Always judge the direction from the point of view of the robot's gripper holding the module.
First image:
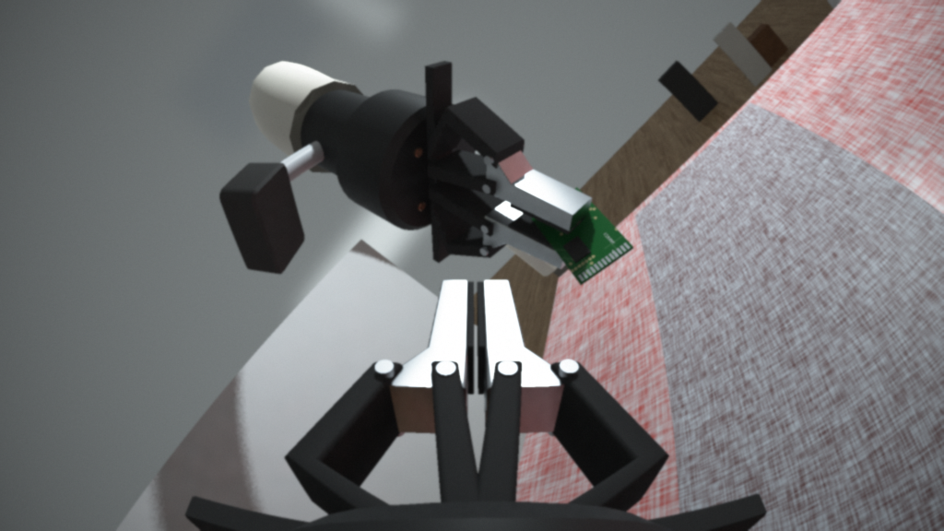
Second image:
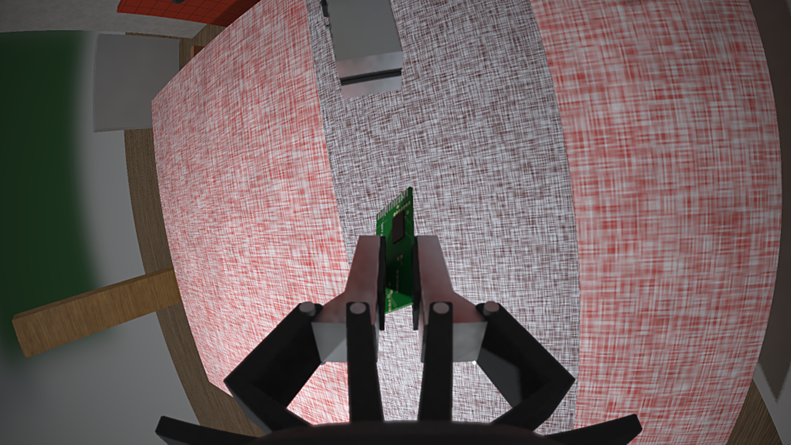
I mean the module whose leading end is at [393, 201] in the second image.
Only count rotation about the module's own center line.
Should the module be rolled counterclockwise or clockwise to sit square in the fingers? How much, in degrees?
counterclockwise, 31.6°
